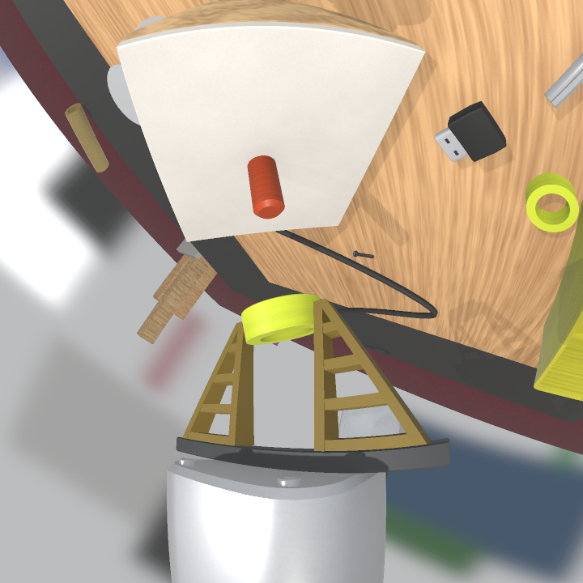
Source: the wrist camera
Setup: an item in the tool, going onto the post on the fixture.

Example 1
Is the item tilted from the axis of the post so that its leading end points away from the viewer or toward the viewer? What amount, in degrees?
Away, 1°

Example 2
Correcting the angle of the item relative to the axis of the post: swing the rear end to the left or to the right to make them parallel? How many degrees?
Left, 2°

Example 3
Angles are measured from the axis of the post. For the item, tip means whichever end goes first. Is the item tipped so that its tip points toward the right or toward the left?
Its tip points toward the left.

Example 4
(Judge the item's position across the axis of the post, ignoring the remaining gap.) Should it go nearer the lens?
No

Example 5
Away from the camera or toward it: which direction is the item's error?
Toward the camera.

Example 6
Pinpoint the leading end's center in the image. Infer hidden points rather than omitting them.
x=280, y=307

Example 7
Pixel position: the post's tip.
x=269, y=212

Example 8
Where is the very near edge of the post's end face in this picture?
x=268, y=206

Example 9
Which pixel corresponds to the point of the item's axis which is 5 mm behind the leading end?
x=283, y=321

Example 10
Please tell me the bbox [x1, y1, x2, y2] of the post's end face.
[258, 206, 280, 218]

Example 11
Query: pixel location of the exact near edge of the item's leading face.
x=278, y=296

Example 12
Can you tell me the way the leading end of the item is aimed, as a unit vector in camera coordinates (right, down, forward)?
[-0.22, -0.93, 0.30]

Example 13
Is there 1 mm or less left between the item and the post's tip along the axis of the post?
No

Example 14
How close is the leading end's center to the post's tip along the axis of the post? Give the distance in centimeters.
4.3 cm

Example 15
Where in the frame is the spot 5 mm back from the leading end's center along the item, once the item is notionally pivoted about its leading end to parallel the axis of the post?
x=283, y=321

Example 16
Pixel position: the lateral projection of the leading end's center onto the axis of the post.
x=286, y=310

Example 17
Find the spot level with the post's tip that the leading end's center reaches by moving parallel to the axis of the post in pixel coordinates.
x=263, y=206

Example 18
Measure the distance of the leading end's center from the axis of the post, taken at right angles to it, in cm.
0.6 cm
